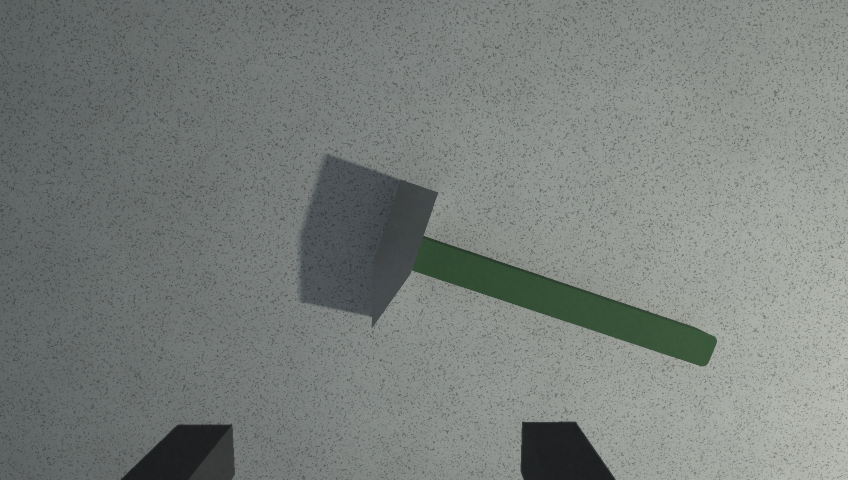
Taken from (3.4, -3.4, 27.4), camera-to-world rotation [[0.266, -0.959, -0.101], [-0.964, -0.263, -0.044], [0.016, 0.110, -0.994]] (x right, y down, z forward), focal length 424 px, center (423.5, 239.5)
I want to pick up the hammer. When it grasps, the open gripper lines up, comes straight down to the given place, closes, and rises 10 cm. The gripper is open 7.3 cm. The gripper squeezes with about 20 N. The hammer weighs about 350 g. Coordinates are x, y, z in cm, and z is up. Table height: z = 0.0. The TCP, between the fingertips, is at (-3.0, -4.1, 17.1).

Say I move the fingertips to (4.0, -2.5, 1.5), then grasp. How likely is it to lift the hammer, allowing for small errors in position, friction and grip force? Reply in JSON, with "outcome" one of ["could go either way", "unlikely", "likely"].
{"outcome": "could go either way"}
